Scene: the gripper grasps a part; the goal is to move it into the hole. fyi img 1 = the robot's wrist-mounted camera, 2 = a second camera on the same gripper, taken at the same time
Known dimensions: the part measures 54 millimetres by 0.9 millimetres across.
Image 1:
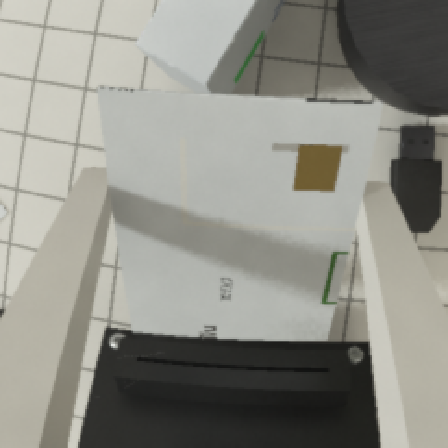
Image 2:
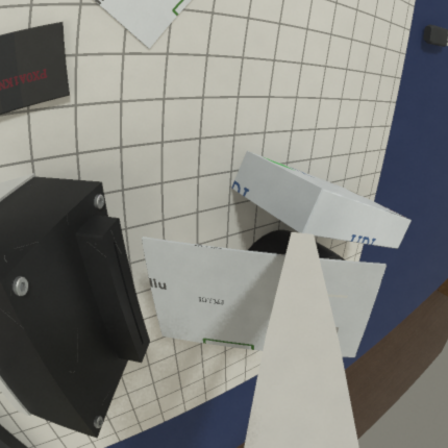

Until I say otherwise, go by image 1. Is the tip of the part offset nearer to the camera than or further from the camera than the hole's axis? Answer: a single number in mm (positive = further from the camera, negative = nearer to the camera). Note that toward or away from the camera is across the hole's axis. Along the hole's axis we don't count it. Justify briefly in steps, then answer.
Image 1: leading end at [229, 337], hole at [232, 366]
Image 2: leading end at [152, 292], hole at [128, 299]
Let g be the gap along the axis, d the offset away from image 1's camera, and s the offset to the right in image 1
s ≈ -0.5 mm
In image 1 it looks 8.4 mm out along the axis: 0.48 g + 0.88 d = 8.4
In image 2 it looks 9.0 mm out along the axis: 0.91 g + 0.26 d + 0.33 s = 9.0
Solving: g = 8.7 mm, d = 4.8 mm
Answer: 4.8
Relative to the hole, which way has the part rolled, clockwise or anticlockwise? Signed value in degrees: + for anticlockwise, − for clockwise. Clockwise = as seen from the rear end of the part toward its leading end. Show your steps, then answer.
Across its leading end, its midline runs from [137, 331] to [321, 339]
Matched to the hole, that would run from [138, 328] to [321, 342]
So it's rolled about 2° anticlockwise
Answer: 2
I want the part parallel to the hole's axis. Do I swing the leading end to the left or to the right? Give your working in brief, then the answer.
Leading end at [229, 337]
50 mm back along its center line: [234, 223]
If it were straight, that would be at [226, 222]
The difference has a component of 8.0 px to the right
At about 4.52 px/mm, that's 8.0 / 4.52 = 1.8 mm
Its rear end leans asin(1.8 / 50) = 2° that way, so its leading end points to the left
Answer: right
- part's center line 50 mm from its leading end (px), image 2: [276, 310]
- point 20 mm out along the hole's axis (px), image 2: [175, 306]
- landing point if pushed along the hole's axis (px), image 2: [132, 289]
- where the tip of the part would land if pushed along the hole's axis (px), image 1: [229, 352]
